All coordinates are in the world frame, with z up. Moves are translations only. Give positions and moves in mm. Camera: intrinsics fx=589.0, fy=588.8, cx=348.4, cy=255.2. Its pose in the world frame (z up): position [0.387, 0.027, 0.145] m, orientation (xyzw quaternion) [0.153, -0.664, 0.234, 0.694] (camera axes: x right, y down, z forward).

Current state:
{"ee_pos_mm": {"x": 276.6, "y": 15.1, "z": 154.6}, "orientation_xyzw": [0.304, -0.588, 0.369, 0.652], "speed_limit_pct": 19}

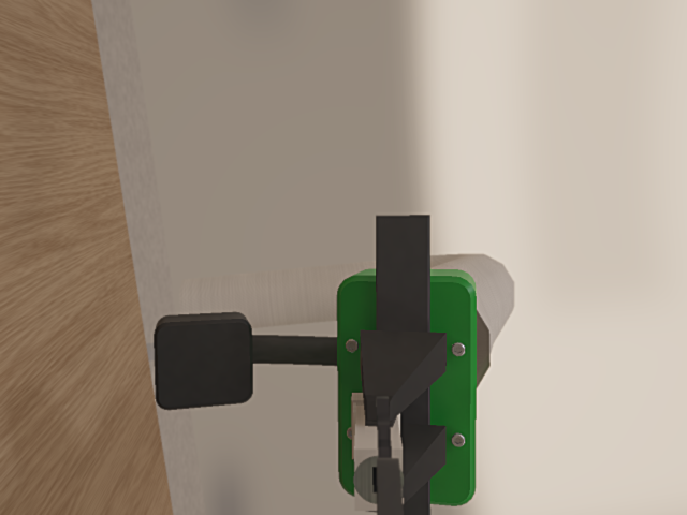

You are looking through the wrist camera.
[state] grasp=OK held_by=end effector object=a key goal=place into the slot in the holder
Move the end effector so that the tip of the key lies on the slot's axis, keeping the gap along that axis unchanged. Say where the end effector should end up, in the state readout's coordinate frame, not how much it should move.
{"x": 263.4, "y": 33.6, "z": 151.9}
